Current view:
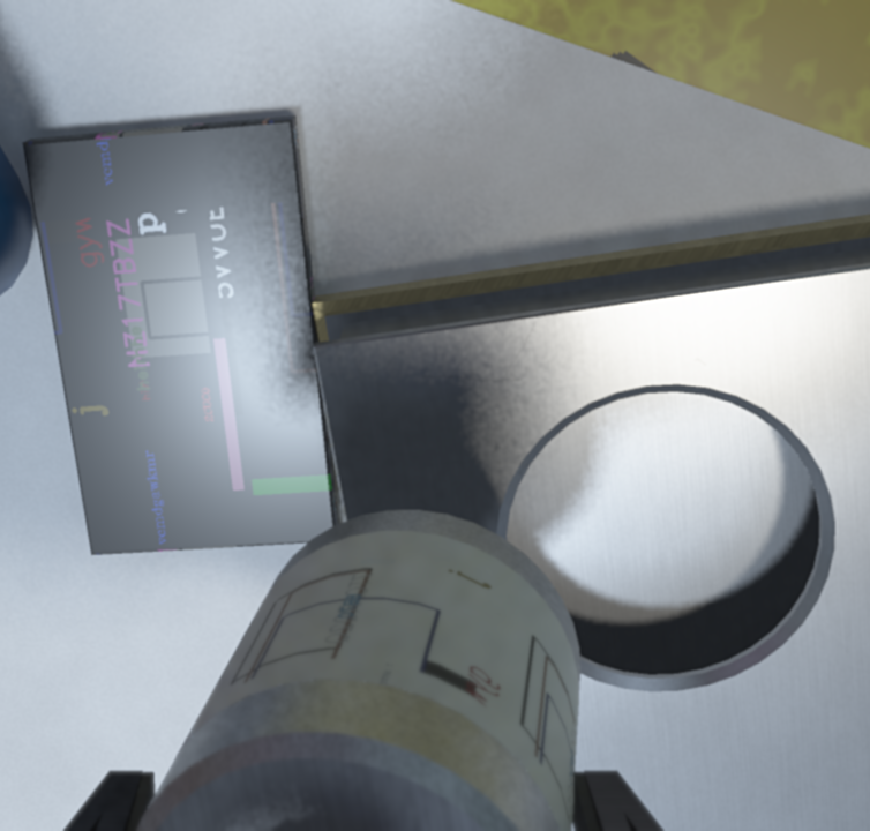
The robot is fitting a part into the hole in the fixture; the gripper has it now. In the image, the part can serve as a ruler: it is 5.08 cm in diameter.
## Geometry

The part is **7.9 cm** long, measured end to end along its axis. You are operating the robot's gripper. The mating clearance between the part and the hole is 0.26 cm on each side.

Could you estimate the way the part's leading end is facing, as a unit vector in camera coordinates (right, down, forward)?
[0.18, -0.32, 0.93]

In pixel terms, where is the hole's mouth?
(664, 543)

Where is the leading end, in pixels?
(417, 654)

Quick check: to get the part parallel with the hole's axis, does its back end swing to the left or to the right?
Right

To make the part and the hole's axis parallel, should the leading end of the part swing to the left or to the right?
Left

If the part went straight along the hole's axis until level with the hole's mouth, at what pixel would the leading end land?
(423, 561)

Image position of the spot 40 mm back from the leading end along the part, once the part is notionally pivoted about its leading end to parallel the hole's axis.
(408, 802)

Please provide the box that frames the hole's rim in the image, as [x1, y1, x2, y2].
[507, 395, 823, 682]

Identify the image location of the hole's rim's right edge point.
(823, 523)

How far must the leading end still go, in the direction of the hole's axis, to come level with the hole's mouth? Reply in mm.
35.2 mm

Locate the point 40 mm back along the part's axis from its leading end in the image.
(374, 801)
